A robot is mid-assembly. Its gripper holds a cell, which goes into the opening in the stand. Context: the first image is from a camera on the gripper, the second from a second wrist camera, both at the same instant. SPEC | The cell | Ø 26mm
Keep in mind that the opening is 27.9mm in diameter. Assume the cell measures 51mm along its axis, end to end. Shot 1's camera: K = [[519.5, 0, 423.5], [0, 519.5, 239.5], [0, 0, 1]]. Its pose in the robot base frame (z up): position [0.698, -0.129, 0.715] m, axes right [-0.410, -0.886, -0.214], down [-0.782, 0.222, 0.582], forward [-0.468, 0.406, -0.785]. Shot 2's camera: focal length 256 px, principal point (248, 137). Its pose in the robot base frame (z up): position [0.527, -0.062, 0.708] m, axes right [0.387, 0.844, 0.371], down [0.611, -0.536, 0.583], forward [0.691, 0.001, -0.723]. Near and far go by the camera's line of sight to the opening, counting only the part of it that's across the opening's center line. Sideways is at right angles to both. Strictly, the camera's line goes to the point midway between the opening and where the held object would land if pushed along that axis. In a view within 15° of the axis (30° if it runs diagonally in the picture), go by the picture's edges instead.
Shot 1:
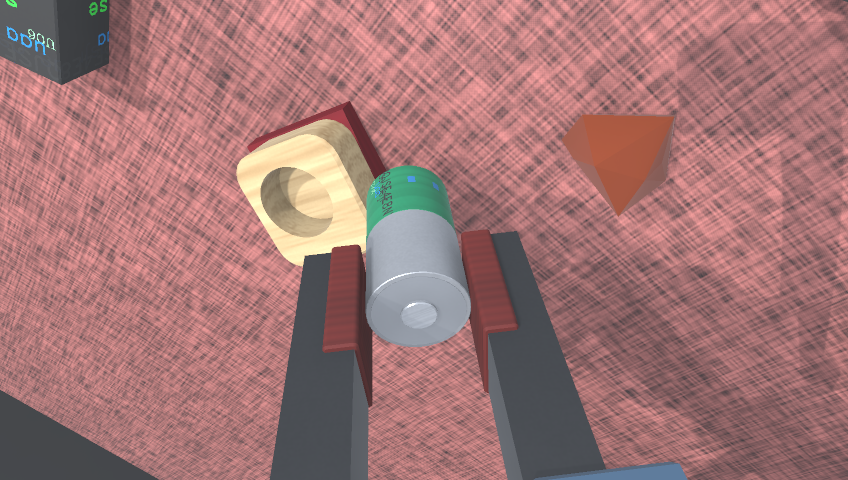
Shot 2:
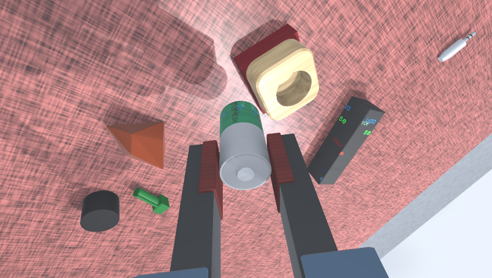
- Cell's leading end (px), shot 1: (407, 200)
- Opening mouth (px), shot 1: (296, 203)
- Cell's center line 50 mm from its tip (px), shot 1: (419, 312)
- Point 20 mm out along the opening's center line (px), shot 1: (268, 231)
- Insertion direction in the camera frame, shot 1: [0.25, -0.51, 0.82]
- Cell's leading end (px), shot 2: (239, 118)
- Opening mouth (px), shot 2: (294, 89)
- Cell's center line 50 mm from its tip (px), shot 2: (245, 173)
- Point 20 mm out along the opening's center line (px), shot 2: (310, 105)
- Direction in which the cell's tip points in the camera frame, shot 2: [-0.08, -0.61, 0.79]
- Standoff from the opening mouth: 4.3 mm
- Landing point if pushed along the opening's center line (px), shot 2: (237, 114)
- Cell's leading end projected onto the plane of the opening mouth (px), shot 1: (411, 194)
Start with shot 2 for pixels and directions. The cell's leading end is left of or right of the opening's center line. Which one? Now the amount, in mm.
Left, 39.7 mm
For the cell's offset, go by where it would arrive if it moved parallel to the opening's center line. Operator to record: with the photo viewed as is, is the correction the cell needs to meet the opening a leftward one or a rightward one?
Rightward
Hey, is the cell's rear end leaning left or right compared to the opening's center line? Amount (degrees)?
Left, 12 degrees
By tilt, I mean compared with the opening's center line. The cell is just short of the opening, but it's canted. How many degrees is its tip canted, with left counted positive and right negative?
-12°
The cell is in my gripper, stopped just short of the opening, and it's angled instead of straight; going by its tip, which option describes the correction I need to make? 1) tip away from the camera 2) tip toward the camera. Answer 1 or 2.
2
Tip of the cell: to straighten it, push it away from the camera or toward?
Toward
